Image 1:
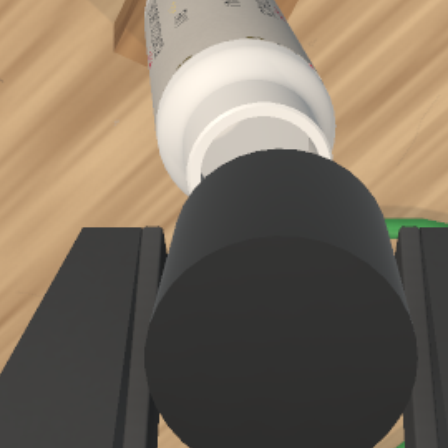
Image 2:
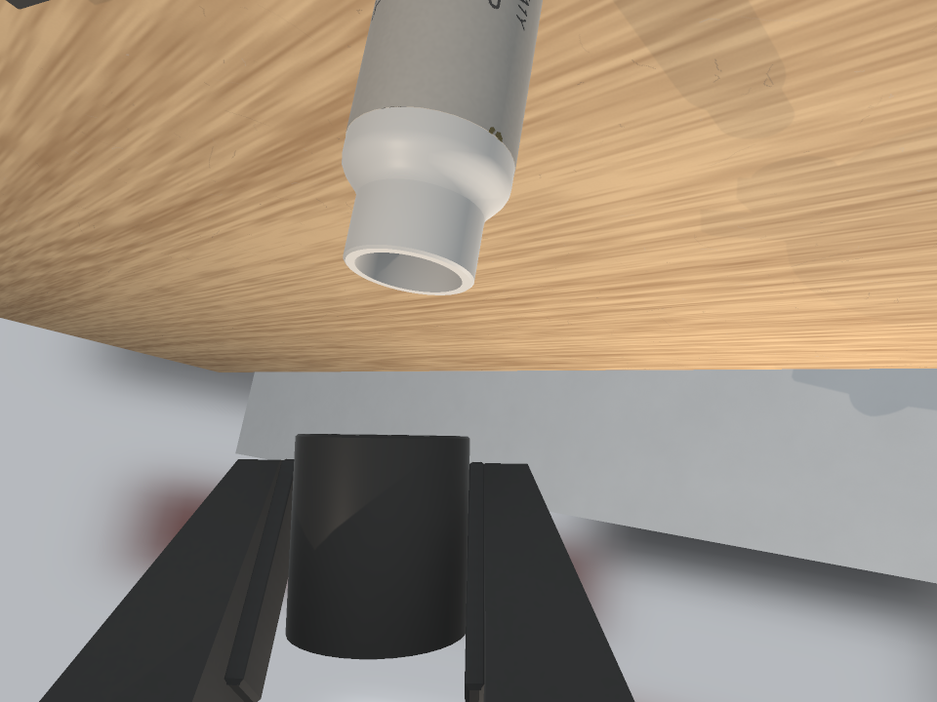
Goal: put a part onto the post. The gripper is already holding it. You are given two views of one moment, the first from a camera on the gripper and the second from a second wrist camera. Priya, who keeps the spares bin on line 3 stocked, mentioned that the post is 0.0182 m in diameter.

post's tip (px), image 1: (261, 173)
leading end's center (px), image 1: (281, 251)
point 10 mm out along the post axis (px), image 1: (272, 207)
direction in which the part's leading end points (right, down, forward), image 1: [0.00, -0.34, 0.94]
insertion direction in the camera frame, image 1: [-0.14, -0.41, 0.90]
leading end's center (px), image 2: (384, 435)
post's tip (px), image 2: (408, 273)
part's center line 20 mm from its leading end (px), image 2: (379, 594)
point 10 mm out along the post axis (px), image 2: (395, 344)
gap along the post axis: 22.1 mm
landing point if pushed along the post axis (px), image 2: (414, 275)
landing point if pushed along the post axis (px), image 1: (254, 170)
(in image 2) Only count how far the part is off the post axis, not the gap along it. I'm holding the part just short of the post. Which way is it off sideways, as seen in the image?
Right.
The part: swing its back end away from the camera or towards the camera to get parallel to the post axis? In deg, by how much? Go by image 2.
towards, 3°
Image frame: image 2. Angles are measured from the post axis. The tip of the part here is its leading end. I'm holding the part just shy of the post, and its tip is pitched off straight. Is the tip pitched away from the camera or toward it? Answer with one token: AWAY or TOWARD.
TOWARD
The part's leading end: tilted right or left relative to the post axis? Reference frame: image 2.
left
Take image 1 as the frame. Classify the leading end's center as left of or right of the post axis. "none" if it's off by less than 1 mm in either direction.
none
